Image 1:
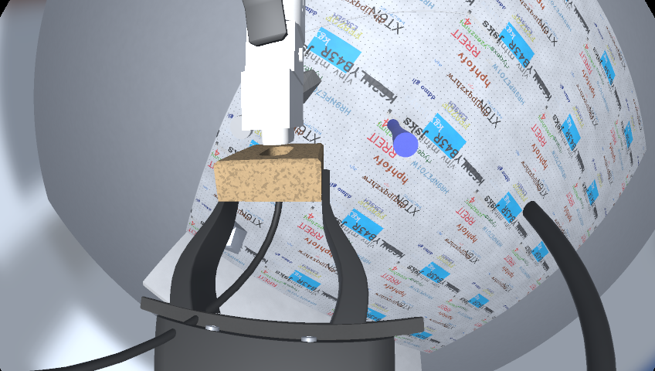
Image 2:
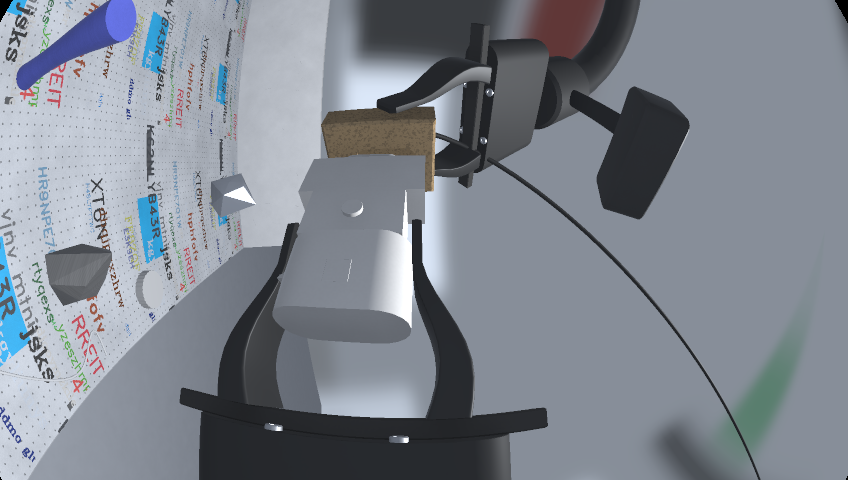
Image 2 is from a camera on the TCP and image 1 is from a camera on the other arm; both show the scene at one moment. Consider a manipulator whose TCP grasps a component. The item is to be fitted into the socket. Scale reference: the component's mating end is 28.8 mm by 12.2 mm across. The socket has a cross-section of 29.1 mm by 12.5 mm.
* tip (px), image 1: (279, 142)
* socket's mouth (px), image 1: (277, 150)
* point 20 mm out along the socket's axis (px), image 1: (276, 106)
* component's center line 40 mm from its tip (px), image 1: (278, 60)
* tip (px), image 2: (372, 164)
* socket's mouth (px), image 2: (385, 159)
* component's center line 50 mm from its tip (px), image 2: (353, 246)
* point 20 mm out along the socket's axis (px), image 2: (382, 185)
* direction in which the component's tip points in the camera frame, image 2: [0.01, -0.77, 0.64]
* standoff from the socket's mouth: 3.0 mm
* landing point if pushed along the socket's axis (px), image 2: (372, 161)
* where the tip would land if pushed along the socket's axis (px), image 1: (279, 148)

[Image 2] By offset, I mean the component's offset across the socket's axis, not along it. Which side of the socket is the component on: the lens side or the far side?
the far side

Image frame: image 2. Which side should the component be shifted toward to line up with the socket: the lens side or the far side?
the lens side

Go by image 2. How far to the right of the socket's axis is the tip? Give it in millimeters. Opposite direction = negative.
-5.9

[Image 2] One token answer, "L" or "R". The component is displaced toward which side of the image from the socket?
L

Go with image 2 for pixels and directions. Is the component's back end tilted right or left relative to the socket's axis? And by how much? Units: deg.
left, 1 deg

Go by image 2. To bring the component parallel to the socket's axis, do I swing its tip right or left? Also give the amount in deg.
left, 1 deg

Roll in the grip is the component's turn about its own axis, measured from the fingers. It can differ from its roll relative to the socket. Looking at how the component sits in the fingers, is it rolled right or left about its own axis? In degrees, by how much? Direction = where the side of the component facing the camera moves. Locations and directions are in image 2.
0 deg

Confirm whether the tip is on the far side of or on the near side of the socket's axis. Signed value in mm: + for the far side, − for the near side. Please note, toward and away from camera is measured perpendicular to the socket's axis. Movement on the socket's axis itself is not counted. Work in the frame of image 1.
6.1

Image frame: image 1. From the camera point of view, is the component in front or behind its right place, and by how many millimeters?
Behind, 6.1 mm
